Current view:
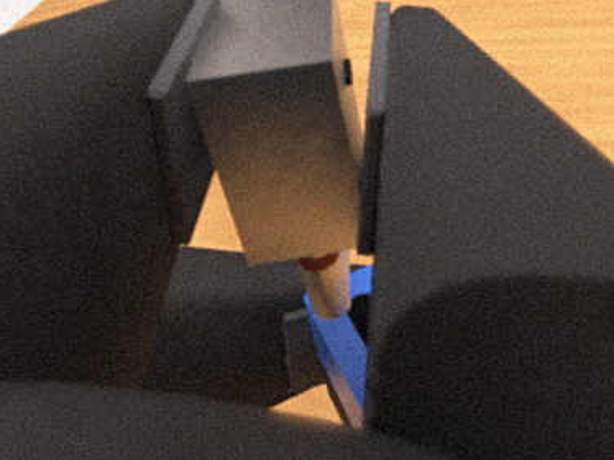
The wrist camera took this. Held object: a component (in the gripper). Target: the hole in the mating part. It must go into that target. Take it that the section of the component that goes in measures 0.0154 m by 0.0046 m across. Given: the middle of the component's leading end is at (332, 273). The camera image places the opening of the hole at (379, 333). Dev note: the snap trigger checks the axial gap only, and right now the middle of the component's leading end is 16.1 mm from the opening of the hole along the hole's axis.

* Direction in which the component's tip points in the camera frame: [0.11, 0.83, 0.54]
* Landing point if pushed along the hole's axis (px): (349, 354)
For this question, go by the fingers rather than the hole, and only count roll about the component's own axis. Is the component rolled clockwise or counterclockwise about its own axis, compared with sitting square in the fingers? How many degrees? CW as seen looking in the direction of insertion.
5° counterclockwise
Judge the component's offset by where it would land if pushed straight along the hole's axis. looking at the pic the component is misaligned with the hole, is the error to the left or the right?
to the left
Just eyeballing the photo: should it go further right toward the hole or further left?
It should go further right.
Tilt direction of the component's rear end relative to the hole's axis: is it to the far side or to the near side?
Far side
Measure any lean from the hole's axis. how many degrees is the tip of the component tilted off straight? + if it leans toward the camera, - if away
+2°
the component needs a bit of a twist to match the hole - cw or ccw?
ccw
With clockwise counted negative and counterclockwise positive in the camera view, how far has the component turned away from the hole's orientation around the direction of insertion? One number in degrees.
-22°
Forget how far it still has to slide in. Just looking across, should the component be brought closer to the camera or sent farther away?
farther away
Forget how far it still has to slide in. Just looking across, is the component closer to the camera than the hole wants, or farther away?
closer
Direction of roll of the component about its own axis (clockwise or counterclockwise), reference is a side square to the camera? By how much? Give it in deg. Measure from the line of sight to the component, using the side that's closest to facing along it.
10° clockwise
